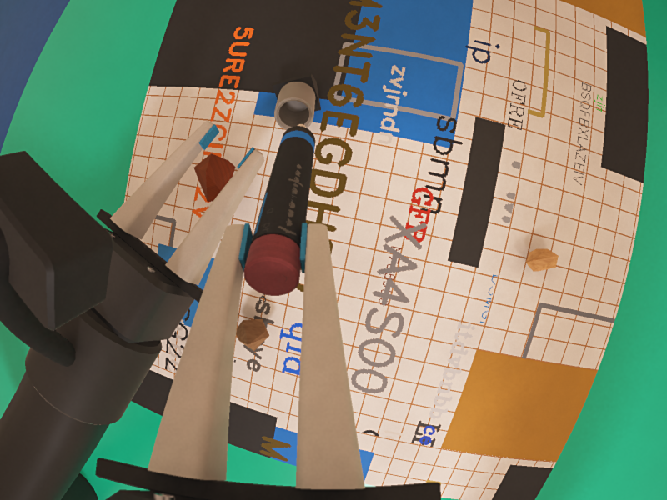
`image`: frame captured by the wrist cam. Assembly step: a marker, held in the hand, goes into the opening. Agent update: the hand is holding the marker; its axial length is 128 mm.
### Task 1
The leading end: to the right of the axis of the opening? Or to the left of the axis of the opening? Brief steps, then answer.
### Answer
Leading end at [302, 124], opening at [293, 115]
Gap along the axis ≈ 10.9 mm
Pushed straight in, it lands at [303, 115]
Its miss has a component of 9.3 px to the right
Scale that way ≈ 1.58 px/mm
Offset = 9.3 / 1.58 = 5.9 mm
Answer: Right

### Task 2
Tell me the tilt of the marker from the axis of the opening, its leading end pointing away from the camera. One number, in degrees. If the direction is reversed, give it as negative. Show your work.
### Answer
If it were straight, the marker would be seen about 31° from end-on
It's seen about 23° from end-on
Its rear end leans 31 - 23 = 8° nearer to the camera, so its leading end points further from the camera
Answer: 8

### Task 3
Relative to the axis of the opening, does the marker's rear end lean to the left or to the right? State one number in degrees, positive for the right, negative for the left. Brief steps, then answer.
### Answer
Leading end at [302, 124]
50 mm back along its center line: [293, 163]
If it were straight, that would be at [296, 174]
The difference has a component of 3.9 px to the left
At about 2.0 px/mm, that's 3.9 / 2.0 = 2.0 mm
Its rear end leans asin(2.0 / 50) = 2° that way, so its leading end points to the right
Answer: -2
